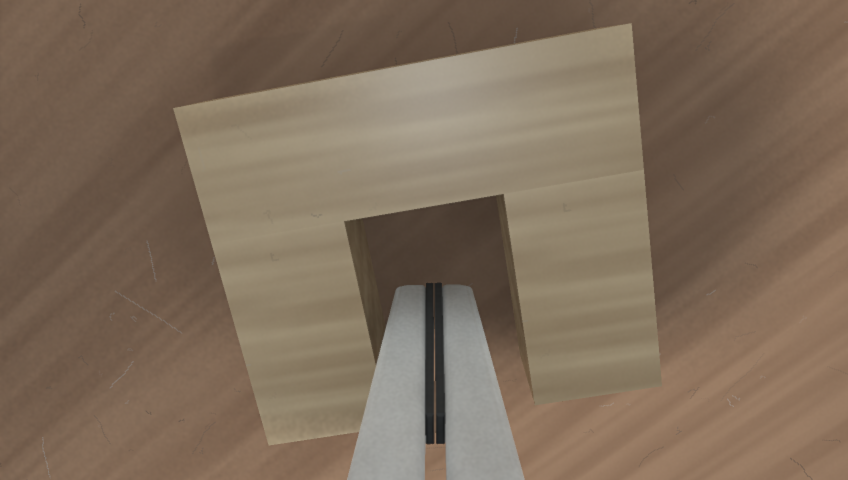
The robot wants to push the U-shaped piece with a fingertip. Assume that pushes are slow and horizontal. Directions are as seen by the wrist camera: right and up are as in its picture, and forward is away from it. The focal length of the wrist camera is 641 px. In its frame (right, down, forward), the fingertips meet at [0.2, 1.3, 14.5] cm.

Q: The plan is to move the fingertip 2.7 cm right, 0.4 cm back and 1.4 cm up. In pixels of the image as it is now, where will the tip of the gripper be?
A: [557, 235]

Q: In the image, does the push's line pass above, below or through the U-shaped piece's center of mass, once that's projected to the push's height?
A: Below it

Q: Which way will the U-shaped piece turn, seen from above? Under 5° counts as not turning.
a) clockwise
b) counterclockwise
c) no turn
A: b
